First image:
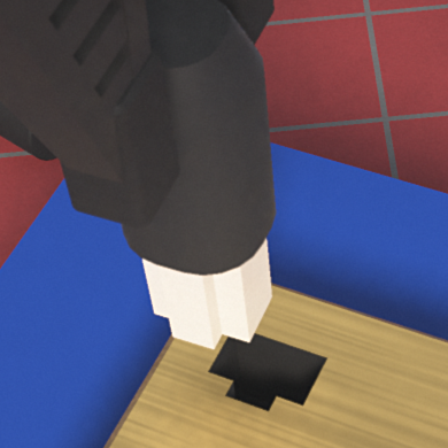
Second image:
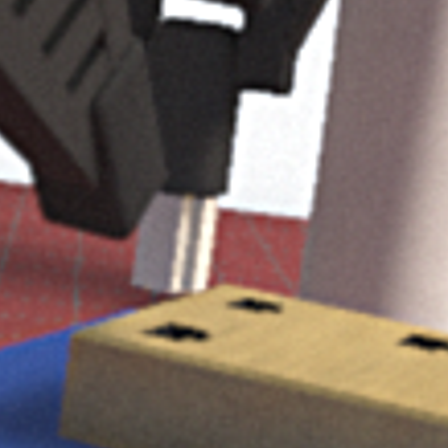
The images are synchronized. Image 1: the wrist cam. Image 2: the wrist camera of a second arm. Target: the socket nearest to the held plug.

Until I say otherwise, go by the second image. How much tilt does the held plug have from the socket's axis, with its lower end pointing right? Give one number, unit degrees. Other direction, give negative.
-0.1
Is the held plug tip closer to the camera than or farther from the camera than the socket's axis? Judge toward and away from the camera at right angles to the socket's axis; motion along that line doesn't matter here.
Closer
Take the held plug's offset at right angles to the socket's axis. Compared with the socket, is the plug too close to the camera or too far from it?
Too close
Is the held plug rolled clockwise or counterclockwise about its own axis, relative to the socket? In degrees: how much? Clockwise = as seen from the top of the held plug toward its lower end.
Counterclockwise, 2.5°
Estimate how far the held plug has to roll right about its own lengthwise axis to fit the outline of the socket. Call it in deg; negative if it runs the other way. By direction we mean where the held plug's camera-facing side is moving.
-2.5
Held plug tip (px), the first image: [213, 306]
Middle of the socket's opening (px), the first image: [267, 365]
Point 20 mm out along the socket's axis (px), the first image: [256, 257]
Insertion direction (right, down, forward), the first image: [0.08, 0.58, 0.81]
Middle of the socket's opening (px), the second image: [175, 331]
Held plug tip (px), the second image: [166, 285]
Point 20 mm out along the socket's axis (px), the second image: [191, 209]
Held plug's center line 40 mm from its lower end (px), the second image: [200, 25]
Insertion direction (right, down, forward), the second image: [-0.14, 0.96, 0.23]
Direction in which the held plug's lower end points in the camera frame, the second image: [-0.14, 0.96, 0.23]
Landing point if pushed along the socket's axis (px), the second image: [159, 337]
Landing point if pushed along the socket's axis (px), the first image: [220, 349]
